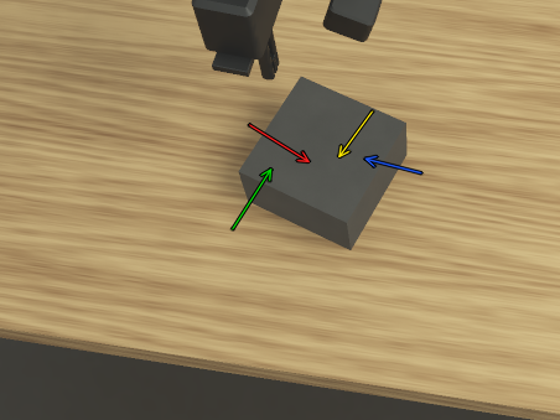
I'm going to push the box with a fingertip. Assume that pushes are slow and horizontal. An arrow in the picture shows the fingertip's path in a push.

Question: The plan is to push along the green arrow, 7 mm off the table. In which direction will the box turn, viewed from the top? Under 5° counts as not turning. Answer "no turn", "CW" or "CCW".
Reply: CW
